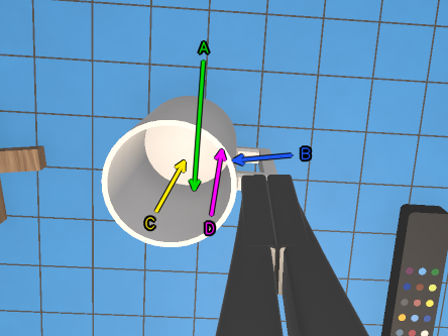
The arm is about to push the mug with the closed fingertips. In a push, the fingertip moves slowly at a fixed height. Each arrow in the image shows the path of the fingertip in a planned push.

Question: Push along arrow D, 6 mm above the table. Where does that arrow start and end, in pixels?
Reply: From (211, 214) to (221, 150)

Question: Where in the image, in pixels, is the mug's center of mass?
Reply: (190, 157)

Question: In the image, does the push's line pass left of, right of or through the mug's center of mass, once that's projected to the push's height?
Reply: Right of it

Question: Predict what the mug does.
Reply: It slides, and turns counterclockwise by about 20° (seen from above).
